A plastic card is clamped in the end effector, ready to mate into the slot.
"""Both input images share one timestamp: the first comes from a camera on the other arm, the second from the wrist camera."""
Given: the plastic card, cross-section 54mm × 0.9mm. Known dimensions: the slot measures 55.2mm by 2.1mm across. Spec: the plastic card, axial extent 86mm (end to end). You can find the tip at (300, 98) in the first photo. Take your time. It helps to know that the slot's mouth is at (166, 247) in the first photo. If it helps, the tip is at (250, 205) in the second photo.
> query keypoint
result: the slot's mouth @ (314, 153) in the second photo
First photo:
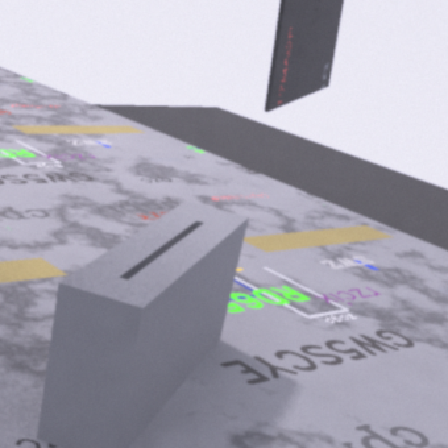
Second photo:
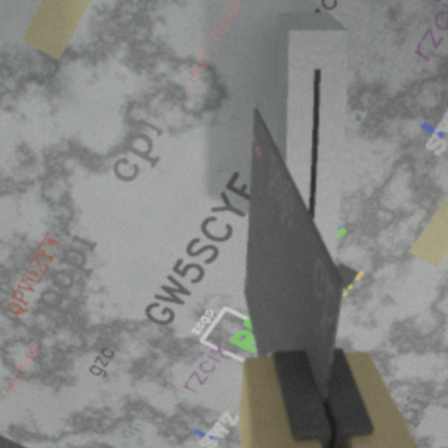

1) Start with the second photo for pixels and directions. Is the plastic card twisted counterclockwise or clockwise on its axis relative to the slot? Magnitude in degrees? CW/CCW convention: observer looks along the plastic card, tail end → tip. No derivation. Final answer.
clockwise, 2°

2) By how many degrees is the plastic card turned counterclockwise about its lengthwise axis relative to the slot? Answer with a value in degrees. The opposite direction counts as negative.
-2

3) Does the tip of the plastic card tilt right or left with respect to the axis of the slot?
left

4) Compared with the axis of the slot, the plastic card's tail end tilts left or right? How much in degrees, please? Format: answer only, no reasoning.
right, 5°

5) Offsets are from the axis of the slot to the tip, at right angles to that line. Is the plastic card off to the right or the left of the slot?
It's off to the left.

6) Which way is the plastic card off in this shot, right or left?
It's off to the left.

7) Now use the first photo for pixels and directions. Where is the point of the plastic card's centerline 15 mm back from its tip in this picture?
(312, 21)

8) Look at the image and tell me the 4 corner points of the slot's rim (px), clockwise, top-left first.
(119, 277), (196, 220), (204, 222), (128, 279)

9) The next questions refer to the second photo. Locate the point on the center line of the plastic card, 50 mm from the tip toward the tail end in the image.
(282, 307)

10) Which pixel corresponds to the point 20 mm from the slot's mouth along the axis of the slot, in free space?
(323, 176)

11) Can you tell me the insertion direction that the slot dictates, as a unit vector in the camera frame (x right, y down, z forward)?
[0.09, -0.26, 0.96]

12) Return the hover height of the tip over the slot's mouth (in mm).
39 mm

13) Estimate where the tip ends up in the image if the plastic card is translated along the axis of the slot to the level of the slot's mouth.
(245, 154)

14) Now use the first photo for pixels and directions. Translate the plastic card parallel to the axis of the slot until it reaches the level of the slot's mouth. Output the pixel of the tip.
(256, 272)
